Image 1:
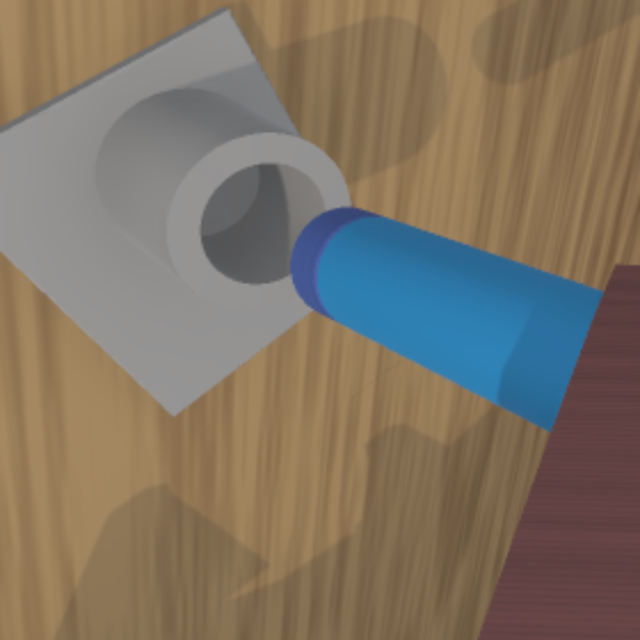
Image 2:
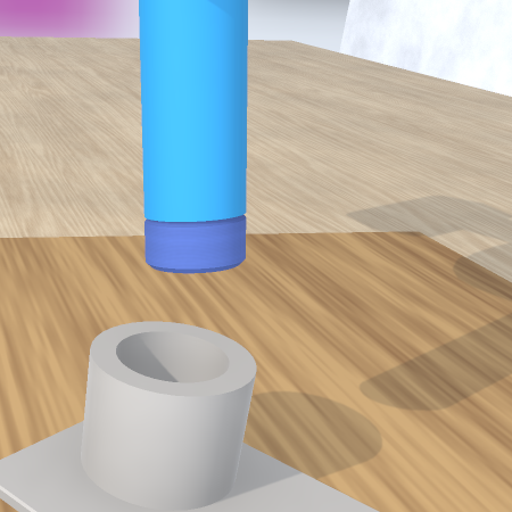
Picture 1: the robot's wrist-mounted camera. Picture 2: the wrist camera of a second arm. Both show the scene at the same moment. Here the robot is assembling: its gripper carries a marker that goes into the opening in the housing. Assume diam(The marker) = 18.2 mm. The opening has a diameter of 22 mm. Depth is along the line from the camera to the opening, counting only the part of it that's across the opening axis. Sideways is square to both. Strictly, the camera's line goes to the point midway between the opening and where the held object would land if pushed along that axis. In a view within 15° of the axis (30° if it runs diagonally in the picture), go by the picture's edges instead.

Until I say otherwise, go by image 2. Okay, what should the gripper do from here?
Swing the marker's back end 8° to the right and 8° nearer to the camera, pivoting on its leading end. Shift the marker 1.8 mm to the left and 1.6 mm nearer to the camera. Then guide it straight in.
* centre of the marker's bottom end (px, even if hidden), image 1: (343, 261)
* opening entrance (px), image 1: (266, 225)
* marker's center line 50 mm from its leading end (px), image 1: (546, 348)
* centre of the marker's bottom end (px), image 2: (194, 264)
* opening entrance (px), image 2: (172, 355)
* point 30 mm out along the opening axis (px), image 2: (192, 207)
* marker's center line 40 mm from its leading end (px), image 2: (193, 37)
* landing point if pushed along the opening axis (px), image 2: (182, 353)
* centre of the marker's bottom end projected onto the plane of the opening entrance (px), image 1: (280, 220)
